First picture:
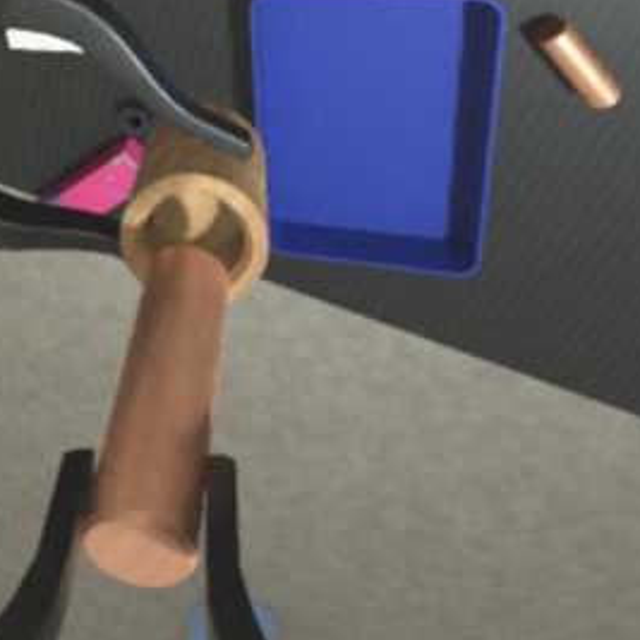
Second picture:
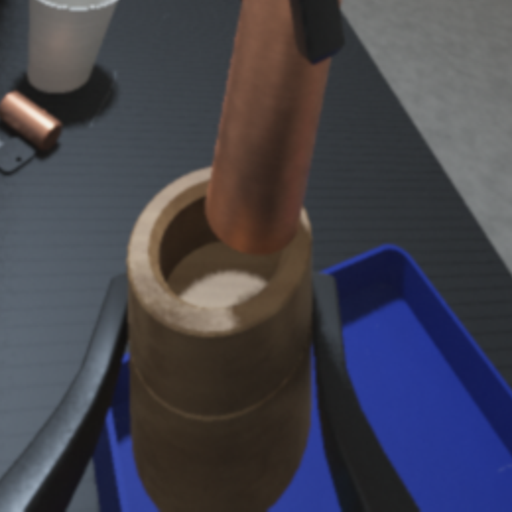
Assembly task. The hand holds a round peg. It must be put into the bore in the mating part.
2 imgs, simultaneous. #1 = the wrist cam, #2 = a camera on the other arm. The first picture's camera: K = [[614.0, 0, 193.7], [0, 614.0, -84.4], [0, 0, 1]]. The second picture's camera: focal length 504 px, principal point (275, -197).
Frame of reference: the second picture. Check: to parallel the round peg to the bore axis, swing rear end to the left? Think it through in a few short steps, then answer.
Tip at (251, 214)
30 mm back along its center line: (279, 67)
If it were straight, that would be at (250, 67)
The difference has a component of 28.4 px to the right
At about 5.14 px/mm, that's 28.4 / 5.14 = 5.5 mm
Its rear end leans asin(5.5 / 30) = 11° that way, so its tip points to the left
Answer: Yes
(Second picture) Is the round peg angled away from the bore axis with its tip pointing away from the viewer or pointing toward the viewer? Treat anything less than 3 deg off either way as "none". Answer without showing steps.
none
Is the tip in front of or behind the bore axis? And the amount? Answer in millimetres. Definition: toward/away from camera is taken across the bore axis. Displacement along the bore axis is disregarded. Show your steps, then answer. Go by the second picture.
The second picture: tip at (251, 214), bore at (221, 234)
The first picture: tip at (188, 272), bore at (193, 243)
Let g be the gap along the axis, d the offset away from the second picture's camera, and s the offset to the right in the second picture
s ≈ 5.9 mm
In the second picture it looks 2.4 mm out along the axis: 0.72 g + 0.69 d - 0.02 s = 2.4
In the first picture it looks -0.1 mm across the axis (right is positive): 0.96 d - 0.28 s = -0.1
Solving: g = 1.9 mm, d = 1.6 mm
Answer: Behind, 1.6 mm
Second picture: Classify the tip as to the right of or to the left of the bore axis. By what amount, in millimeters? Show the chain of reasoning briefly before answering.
Tip at (251, 214), bore at (221, 234)
Gap along the axis ≈ 2.0 mm
Pushed straight in, it lands at (251, 224)
Its miss has a component of 30.6 px to the right
Scale that way ≈ 5.15 px/mm
Offset = 30.6 / 5.15 = 5.9 mm
Answer: Right, 5.9 mm
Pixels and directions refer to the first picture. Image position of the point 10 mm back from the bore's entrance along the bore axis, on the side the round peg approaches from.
(188, 275)
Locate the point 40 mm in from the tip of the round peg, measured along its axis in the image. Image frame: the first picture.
(151, 478)
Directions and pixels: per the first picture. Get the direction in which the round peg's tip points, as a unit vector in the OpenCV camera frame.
[0.15, -0.34, 0.93]
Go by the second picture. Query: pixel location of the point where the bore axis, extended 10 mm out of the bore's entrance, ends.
(220, 184)
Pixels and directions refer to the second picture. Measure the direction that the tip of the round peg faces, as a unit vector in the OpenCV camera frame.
[-0.18, 0.98, 0.04]
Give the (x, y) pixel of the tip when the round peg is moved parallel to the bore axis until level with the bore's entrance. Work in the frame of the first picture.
(189, 266)
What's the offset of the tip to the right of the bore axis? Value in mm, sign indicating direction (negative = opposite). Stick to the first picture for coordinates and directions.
-0.1
